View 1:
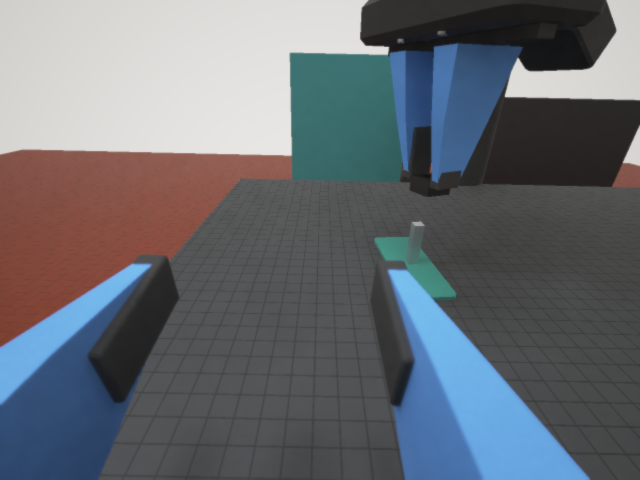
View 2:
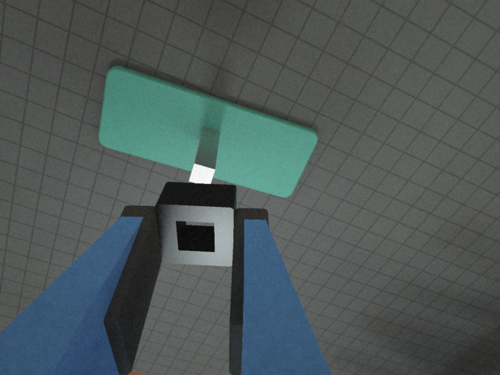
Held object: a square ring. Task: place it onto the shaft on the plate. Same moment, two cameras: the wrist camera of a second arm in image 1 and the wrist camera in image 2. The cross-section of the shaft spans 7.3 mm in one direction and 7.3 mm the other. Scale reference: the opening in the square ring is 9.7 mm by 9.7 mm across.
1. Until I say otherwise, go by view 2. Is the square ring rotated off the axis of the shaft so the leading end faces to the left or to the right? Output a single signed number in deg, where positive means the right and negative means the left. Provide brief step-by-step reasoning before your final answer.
Leading end at [202, 212]
10 mm back along its center line: [196, 234]
If it were straight, that would be at [198, 234]
The difference has a component of 2.0 px to the left
At about 3.86 px/mm, that's 2.0 / 3.86 = 0.5 mm
Its tail end leans asin(0.5 / 10) = 3° that way, so its leading end points to the right
Final answer: 3
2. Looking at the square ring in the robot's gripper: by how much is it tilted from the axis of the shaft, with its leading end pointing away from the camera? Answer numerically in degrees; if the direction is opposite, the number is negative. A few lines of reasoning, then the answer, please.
Leading end at [202, 212]
10 mm back along its center line: [196, 234]
If it were straight, that would be at [198, 234]
The difference has a component of 0.1 px nearer to the camera
At about 2.97 px/mm, that's 0.1 / 2.97 = 0.0 mm
Its tail end leans asin(0.0 / 10) = 0° that way
Final answer: 0
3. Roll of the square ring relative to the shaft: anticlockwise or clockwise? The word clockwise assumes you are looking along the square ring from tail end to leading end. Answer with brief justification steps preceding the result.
Across its leading end, its midline runs from [168, 210] to [236, 213]
Matched to the shaft, that would run from [168, 202] to [234, 221]
So it's rolled about 17° anticlockwise
Final answer: anticlockwise
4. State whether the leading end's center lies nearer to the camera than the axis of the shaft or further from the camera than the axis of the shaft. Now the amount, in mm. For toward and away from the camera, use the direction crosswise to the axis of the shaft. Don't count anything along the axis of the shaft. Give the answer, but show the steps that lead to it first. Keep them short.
View 2: leading end at [202, 212], shaft at [201, 175]
View 1: leading end at [428, 192], shaft at [418, 223]
Let g be the gap along the axis, d the offset away from view 2's camera, and s the offset to the right in view 2
s ≈ 2.1 mm
In view 2 it looks 10.2 mm out along the axis: 0.51 g + 0.86 d - 0.01 s = 10.2
In view 1 it looks 22.4 mm out along the axis: 0.93 g - 0.19 d - 0.32 s = 22.4
Solving: g = 24.3 mm, d = -2.5 mm
Final answer: nearer, 2.5 mm
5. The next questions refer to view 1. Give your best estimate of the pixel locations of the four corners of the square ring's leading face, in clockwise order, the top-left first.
[408, 190], [430, 187], [450, 194], [427, 197]
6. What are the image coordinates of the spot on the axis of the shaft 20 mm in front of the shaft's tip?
[422, 197]
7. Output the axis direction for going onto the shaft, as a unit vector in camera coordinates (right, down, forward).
[-0.02, 0.89, 0.45]
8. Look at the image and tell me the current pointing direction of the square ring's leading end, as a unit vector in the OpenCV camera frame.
[-0.01, 0.92, 0.40]
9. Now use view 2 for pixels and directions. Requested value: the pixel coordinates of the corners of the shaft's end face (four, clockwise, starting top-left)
[194, 163], [215, 169], [209, 186], [189, 181]
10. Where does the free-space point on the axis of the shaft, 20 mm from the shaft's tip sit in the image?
[195, 209]
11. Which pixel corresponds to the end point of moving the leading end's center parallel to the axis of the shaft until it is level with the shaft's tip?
[209, 169]
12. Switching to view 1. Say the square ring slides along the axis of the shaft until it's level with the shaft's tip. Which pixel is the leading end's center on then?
[422, 224]
